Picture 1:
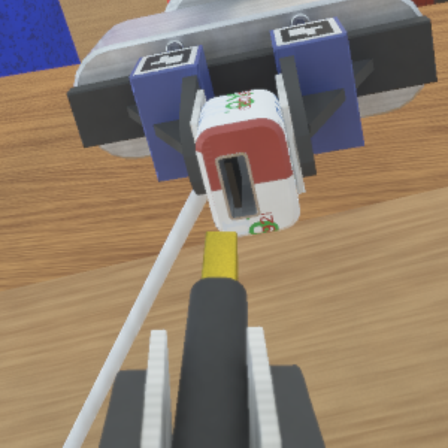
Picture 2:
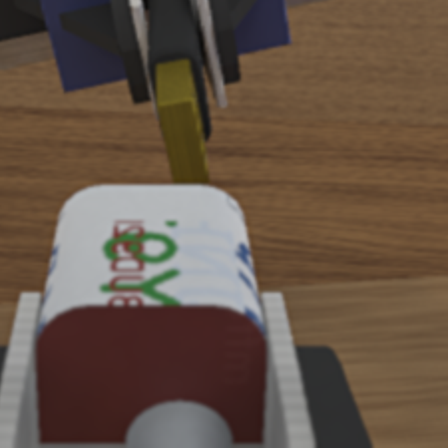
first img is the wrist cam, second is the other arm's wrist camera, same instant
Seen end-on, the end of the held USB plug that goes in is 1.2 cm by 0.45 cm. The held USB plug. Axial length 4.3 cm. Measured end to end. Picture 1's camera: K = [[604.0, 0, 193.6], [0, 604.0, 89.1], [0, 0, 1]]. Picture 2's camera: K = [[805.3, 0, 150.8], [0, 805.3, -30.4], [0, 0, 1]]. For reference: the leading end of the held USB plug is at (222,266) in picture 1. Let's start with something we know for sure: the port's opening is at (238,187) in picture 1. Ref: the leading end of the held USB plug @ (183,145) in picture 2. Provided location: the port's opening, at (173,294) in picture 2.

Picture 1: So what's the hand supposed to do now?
Roll the held USB plug 11° anticlockwise, as seen from its rear end. Shift the held USB plug 2.2 mm to the right and 0.8 mm further from the camera. Then push it straight in.

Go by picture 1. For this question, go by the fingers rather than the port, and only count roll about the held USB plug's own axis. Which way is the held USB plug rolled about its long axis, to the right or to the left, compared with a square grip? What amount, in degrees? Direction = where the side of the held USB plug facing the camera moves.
0°
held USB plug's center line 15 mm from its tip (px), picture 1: (218,342)
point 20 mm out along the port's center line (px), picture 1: (237,251)
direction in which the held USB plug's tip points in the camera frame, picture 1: [0.07, -0.34, 0.94]
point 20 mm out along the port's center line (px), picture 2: (168,177)
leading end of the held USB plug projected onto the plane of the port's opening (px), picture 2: (194,282)
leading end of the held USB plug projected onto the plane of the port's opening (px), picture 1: (226,182)

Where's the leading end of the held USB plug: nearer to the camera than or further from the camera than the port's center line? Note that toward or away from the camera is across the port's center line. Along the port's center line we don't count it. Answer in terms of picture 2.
nearer
